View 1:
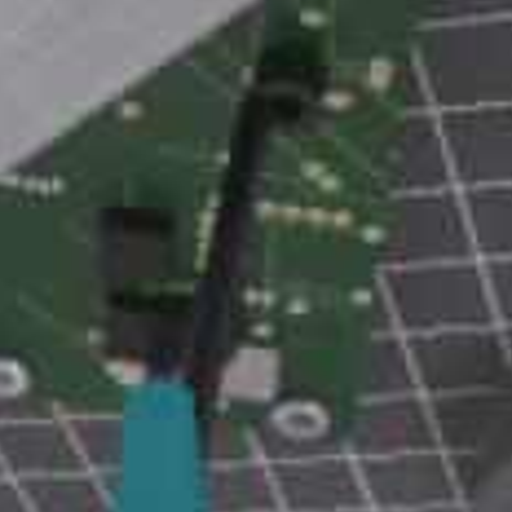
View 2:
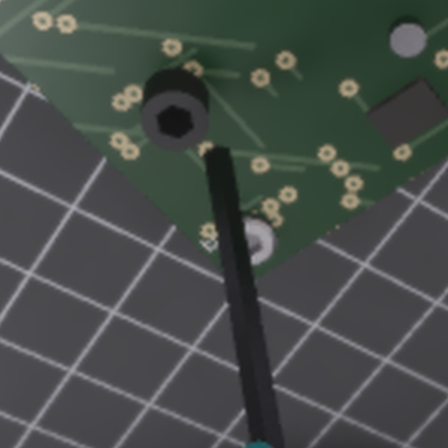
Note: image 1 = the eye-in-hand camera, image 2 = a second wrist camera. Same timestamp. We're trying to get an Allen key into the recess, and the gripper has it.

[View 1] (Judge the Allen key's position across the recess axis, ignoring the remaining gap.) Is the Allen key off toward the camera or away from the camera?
toward the camera

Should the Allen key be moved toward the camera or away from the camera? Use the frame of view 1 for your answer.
away from the camera

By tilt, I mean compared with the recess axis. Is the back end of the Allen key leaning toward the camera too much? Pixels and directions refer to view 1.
Yes

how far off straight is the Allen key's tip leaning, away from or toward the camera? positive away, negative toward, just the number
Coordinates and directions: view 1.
+9.2°
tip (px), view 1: [257, 103]
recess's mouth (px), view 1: [284, 108]
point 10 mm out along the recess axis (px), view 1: [270, 192]
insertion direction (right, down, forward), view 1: [0.16, -0.77, 0.62]
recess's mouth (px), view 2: [175, 121]
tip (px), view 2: [217, 155]
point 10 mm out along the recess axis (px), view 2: [173, 177]
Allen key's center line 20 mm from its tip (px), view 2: [242, 297]
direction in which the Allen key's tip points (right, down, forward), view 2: [-0.19, -0.77, 0.61]
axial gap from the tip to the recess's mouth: 4 mm
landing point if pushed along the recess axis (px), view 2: [217, 136]
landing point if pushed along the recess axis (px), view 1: [262, 74]

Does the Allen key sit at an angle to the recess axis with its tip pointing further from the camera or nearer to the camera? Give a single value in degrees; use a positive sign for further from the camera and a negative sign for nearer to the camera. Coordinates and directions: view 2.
-6.9

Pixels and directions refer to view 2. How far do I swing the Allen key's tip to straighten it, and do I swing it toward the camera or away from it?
6.9°, away from the camera

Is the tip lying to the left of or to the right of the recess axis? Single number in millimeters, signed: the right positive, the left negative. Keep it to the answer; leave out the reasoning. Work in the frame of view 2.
4

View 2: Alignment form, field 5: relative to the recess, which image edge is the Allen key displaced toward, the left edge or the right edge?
Right edge
